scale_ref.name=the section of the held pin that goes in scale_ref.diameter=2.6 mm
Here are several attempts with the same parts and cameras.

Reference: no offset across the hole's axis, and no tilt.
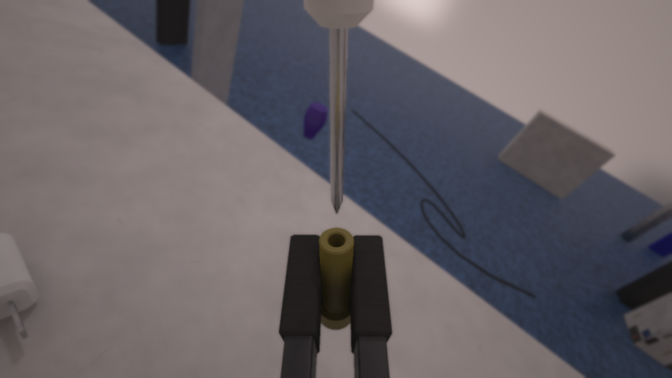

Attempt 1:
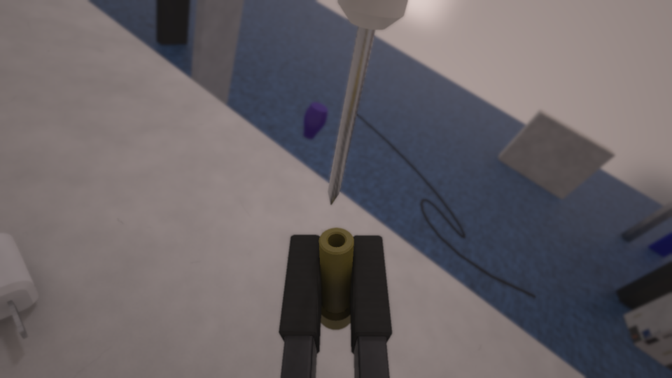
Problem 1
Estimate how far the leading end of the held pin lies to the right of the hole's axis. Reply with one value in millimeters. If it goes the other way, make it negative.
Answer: -1.2
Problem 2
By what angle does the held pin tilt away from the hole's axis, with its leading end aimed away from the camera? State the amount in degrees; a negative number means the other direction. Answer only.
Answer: 2.7
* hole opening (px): (336,239)
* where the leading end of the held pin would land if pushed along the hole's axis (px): (331,231)
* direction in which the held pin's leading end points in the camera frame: [-0.16, 0.74, 0.66]

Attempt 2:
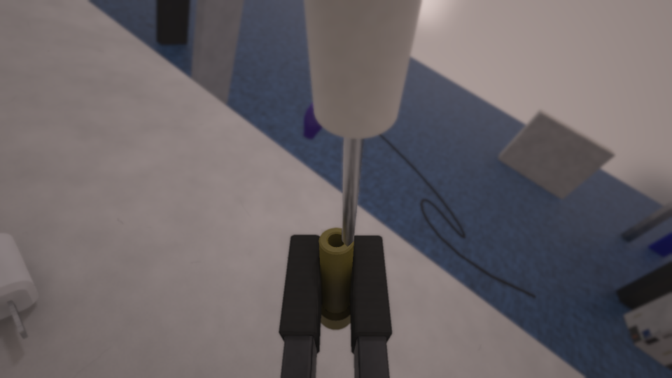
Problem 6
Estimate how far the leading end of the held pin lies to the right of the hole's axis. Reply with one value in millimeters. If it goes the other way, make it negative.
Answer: 2.5
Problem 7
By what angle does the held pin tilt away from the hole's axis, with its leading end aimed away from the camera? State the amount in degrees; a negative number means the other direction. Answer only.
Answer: 16.6
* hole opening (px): (336,239)
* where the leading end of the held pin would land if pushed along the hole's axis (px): (347,253)
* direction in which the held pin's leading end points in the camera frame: [0.00, 0.57, 0.82]

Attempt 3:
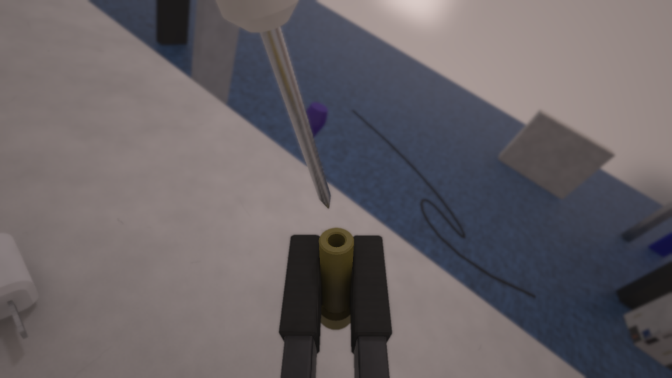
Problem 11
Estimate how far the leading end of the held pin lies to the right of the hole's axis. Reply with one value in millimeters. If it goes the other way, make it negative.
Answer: -1.7
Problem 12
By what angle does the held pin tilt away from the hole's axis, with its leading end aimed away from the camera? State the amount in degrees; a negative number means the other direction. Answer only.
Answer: 8.7
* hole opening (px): (336,239)
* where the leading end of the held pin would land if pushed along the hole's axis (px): (329,242)
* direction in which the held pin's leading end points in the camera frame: [0.17, 0.66, 0.73]

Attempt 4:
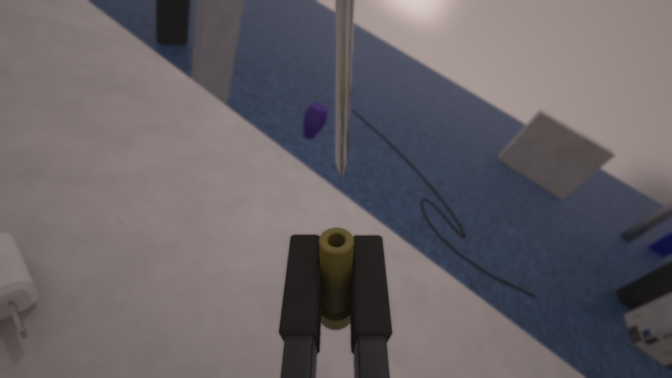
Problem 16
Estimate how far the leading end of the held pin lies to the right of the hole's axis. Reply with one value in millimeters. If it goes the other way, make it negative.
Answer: 0.9
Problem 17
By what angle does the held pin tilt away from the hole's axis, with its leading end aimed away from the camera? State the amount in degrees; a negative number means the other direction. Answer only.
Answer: 2.5
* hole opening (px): (336,239)
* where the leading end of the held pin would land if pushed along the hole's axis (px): (340,230)
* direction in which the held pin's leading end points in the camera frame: [-0.01, 0.75, 0.66]

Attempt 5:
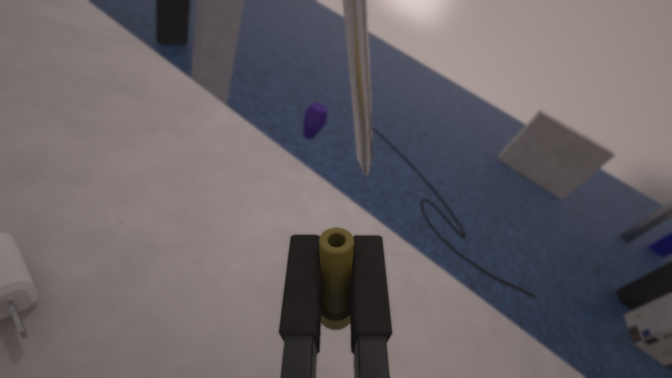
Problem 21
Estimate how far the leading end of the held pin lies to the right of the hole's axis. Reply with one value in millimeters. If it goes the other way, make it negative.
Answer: 5.3
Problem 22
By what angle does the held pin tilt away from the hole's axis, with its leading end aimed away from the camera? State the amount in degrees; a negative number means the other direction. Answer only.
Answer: 4.8
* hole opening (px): (336,239)
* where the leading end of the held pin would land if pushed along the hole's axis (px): (358,262)
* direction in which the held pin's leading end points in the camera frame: [0.12, 0.72, 0.68]

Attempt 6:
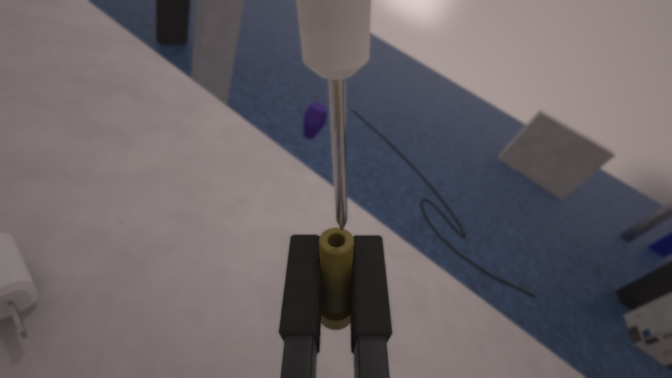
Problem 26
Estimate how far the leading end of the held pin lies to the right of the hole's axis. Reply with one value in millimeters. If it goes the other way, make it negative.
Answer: 1.3
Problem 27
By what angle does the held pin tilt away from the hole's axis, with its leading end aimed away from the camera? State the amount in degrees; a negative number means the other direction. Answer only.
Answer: 4.0
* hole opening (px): (336,239)
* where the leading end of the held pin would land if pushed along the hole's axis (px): (341,238)
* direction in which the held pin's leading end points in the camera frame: [0.03, 0.73, 0.68]
